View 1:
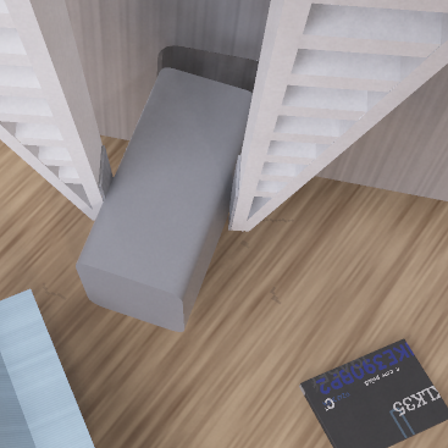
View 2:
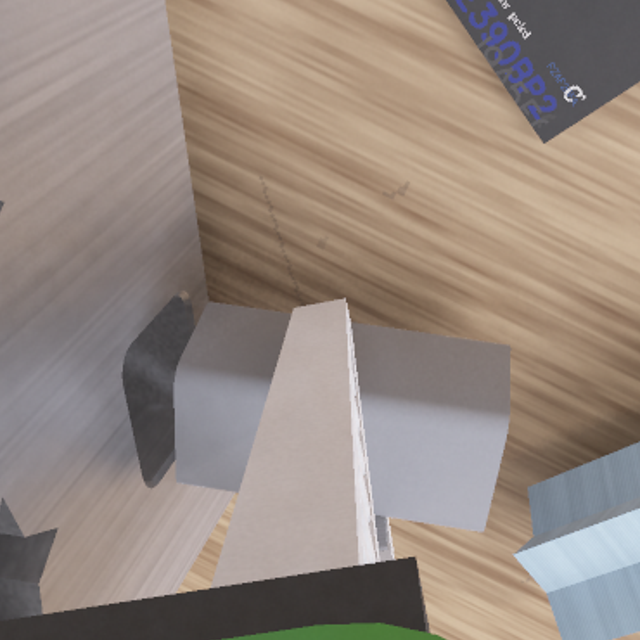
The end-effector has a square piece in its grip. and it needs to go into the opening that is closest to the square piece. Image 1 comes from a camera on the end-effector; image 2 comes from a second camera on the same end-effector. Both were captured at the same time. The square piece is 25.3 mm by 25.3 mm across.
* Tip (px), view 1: (208, 112)
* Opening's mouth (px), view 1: (211, 98)
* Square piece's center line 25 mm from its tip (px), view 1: (174, 196)
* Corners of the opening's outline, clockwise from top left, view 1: (161, 45), (271, 66), (255, 143), (159, 125)
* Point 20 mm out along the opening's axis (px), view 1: (197, 159)
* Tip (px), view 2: (194, 391)
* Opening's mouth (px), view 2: (167, 388)
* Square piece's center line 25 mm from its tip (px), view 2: (333, 412)
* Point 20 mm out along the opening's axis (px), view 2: (273, 399)
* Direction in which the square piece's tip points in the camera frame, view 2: [-0.98, -0.15, 0.09]
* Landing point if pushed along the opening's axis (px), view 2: (167, 388)
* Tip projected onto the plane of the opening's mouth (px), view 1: (212, 97)
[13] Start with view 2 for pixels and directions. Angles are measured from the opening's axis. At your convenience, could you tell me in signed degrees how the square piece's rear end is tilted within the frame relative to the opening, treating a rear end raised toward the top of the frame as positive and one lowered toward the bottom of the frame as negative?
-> -2.6°
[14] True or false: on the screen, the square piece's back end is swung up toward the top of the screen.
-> False
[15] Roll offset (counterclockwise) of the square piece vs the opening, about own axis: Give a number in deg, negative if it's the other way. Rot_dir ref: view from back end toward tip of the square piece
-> 2.0
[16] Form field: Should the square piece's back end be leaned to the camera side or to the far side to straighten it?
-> The back end should be leaned 11.6° to the camera side.
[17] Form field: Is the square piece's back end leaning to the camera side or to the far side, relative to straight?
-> The back end leans 11.6° to the far side.
